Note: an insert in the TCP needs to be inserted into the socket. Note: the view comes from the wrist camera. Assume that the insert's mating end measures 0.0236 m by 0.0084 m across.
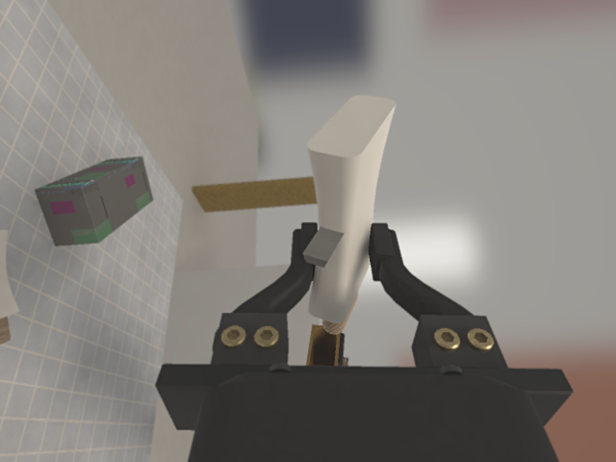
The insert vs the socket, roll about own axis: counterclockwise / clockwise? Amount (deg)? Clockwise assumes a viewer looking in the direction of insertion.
16.1° clockwise
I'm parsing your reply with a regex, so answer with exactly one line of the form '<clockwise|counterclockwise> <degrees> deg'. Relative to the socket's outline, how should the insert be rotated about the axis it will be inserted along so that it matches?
counterclockwise 16.1 deg
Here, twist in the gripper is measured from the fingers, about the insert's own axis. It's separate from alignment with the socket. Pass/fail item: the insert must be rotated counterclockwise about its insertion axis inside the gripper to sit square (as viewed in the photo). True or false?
True
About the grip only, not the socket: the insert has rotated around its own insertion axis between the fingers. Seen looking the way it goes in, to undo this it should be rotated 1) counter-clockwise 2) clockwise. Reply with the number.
1
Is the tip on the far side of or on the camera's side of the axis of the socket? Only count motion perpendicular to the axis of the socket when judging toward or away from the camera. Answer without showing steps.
far side
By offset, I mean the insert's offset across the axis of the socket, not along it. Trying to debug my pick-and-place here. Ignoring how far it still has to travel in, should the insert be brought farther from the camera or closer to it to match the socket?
Closer
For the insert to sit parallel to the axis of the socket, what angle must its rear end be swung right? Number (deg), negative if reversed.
0.0
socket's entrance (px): (322, 354)
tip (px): (340, 311)
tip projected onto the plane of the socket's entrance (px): (339, 330)
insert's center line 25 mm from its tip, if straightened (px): (344, 265)
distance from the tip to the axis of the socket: 13 mm
